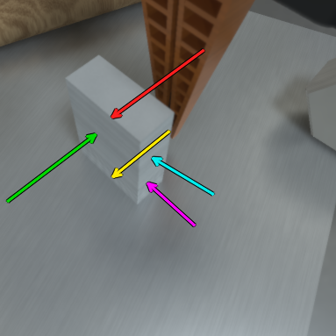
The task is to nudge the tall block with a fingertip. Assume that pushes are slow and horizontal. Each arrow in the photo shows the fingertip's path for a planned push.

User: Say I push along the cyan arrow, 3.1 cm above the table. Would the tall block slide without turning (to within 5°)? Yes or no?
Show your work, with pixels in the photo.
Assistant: The push goes from [212, 193] to [153, 158].
In the photo, it goes mostly left.
The center of mass is at [119, 135].
The push's line passes through the center of mass.
Pushing left, through the center of mass, slides it with almost no turn.
Answer: Yes
